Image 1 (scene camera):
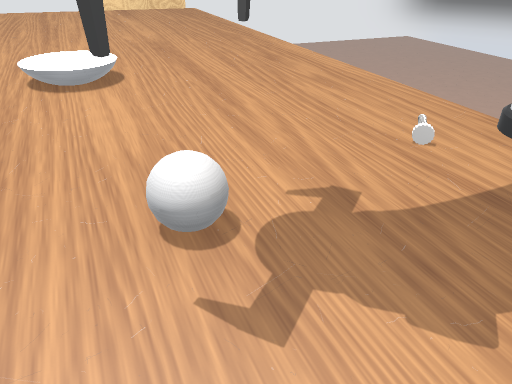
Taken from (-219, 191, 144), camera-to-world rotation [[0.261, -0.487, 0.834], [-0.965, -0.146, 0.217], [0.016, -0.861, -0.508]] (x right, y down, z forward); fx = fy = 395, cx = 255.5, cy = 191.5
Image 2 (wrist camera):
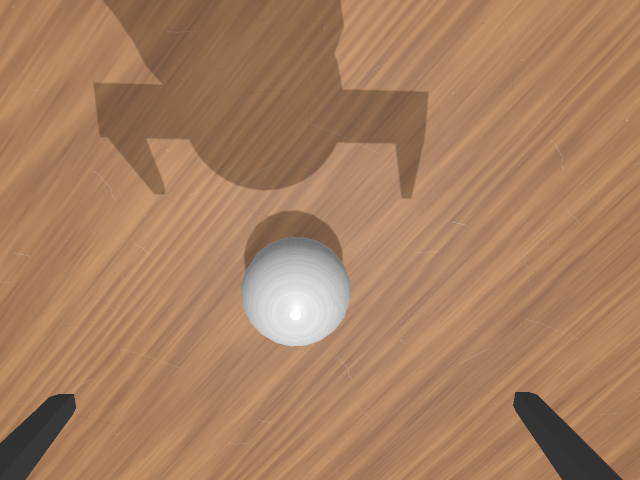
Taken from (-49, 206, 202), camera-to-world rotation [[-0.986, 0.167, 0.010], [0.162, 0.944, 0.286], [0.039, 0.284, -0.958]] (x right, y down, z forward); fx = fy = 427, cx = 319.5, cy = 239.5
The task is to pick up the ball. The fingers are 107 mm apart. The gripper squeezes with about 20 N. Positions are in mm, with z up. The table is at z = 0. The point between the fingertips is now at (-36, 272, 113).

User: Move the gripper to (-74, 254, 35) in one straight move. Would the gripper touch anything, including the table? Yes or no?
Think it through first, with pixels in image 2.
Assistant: Path of the gripper's tip: (299, 399) to (384, 223)
Height above the table: 113 mm to 35 mm
Nothing is in the way.
Answer: No

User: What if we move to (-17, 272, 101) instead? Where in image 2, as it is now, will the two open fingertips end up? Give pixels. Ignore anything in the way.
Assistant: (27, 384) and (426, 383)

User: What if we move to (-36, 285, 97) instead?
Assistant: (117, 401) and (490, 399)

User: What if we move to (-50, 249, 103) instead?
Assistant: (117, 284) and (543, 287)
